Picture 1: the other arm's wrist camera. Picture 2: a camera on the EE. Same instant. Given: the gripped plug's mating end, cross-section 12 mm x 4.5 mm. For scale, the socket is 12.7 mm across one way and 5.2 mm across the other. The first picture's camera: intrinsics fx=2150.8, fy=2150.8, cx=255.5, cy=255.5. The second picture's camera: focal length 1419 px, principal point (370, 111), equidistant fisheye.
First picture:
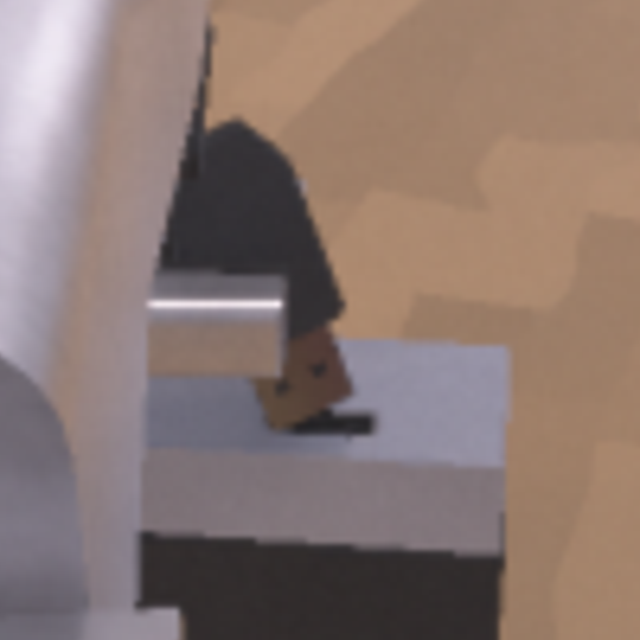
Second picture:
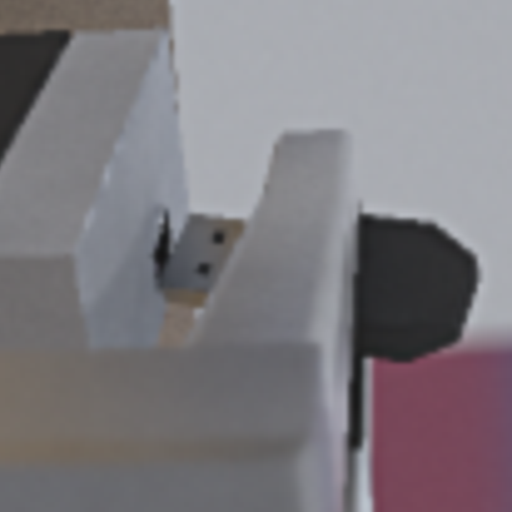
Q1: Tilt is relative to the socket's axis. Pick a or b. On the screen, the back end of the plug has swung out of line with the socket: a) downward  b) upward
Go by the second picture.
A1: a
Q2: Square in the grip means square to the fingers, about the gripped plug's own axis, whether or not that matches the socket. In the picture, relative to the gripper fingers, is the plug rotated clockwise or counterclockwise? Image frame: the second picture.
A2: It's rotated counterclockwise.
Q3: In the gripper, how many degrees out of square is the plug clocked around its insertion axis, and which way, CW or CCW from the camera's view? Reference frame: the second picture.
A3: 23.7° CCW
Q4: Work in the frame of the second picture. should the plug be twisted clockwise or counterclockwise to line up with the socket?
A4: clockwise
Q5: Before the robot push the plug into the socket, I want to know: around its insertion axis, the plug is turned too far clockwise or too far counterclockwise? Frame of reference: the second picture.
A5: Too far counterclockwise
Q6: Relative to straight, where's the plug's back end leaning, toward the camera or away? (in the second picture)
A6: It's leaning toward the camera.
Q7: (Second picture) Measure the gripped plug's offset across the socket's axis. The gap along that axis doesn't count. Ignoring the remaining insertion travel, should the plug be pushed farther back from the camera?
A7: Yes.
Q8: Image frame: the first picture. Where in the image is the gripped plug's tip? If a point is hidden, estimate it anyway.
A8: (310, 408)
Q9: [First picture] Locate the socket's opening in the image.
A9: (325, 421)
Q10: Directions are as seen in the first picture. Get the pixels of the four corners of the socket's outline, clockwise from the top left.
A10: (278, 408), (375, 414), (372, 435), (274, 429)
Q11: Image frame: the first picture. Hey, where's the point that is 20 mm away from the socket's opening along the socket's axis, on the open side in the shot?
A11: (328, 286)
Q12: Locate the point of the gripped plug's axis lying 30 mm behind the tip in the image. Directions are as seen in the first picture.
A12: (231, 209)
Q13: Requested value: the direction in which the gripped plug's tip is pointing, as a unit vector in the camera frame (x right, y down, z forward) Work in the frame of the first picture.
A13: [0.34, 0.85, 0.41]
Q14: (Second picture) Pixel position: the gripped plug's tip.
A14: (177, 257)
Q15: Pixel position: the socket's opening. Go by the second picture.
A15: (162, 247)
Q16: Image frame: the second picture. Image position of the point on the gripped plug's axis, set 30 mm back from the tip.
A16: (391, 288)
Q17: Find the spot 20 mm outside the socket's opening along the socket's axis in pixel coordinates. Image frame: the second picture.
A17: (312, 241)
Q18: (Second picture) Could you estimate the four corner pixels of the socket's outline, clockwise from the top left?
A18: (167, 208), (171, 241), (158, 288), (153, 254)
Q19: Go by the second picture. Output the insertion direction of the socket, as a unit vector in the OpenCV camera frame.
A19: [-1.00, 0.05, 0.04]
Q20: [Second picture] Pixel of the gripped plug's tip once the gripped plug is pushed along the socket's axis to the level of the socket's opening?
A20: (161, 257)
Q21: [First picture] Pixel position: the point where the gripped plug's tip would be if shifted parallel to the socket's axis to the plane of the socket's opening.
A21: (310, 422)
